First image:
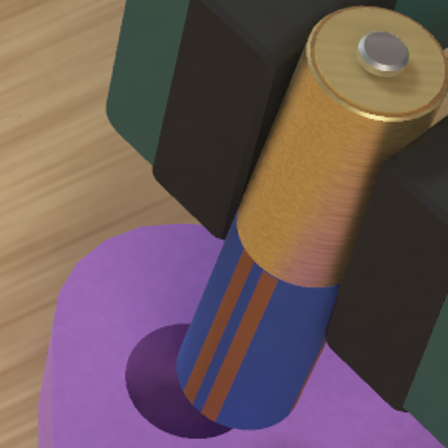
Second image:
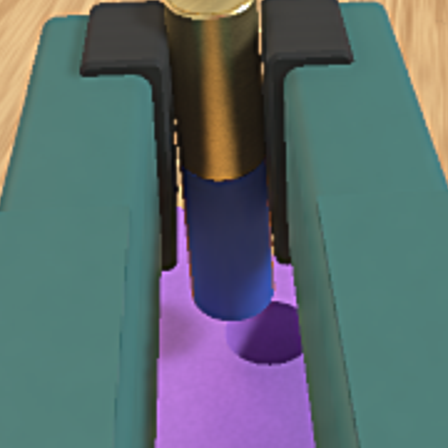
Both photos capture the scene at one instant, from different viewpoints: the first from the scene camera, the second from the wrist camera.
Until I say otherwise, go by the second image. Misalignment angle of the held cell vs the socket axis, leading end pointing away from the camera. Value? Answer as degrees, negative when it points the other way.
6

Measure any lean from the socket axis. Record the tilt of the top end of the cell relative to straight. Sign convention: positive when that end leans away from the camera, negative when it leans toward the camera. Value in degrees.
-6°

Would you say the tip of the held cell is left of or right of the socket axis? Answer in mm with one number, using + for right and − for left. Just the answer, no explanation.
-4.3

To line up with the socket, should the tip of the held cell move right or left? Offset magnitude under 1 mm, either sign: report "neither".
Right

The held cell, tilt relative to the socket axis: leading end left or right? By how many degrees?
1 degree right

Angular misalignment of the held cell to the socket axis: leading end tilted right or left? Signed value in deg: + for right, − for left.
1
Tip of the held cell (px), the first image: [237, 377]
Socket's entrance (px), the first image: [190, 380]
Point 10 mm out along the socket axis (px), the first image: [206, 322]
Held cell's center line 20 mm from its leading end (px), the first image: [297, 244]
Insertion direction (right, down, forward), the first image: [0.01, 0.59, 0.81]
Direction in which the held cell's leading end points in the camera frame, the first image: [-0.08, 0.62, 0.78]
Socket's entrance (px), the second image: [268, 331]
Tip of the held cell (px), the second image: [233, 290]
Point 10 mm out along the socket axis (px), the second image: [266, 265]
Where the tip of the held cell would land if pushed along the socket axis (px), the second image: [235, 333]
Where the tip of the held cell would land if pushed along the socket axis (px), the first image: [226, 415]

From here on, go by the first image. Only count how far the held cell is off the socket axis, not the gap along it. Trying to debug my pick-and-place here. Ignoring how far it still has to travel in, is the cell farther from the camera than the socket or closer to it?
Closer
